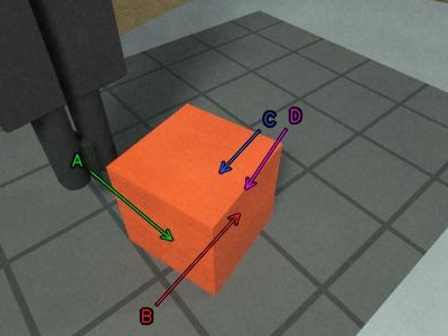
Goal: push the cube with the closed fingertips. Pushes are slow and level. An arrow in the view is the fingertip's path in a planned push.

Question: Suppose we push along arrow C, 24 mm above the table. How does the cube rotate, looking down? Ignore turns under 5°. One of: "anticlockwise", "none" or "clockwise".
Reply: none
